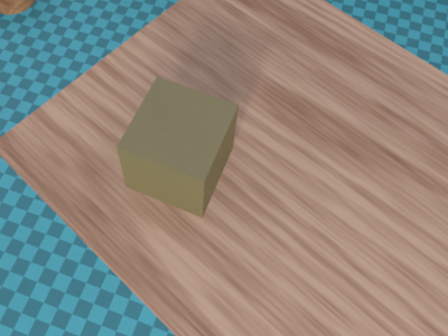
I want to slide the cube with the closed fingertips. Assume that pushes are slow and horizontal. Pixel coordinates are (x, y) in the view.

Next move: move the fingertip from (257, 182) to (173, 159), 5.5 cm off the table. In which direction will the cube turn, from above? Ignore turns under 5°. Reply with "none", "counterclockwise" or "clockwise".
clockwise
